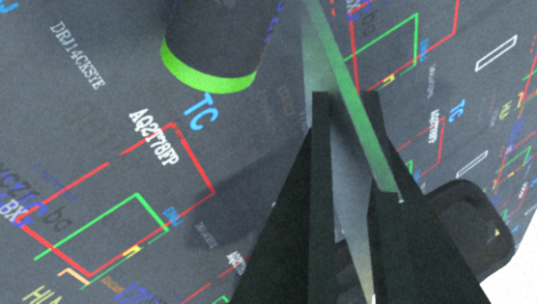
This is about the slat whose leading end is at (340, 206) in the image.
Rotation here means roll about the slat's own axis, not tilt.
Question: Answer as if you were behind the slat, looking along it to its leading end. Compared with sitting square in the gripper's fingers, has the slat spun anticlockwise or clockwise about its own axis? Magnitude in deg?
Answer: 15.1° anticlockwise

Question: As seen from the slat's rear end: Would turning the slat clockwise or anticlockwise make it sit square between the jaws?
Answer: clockwise
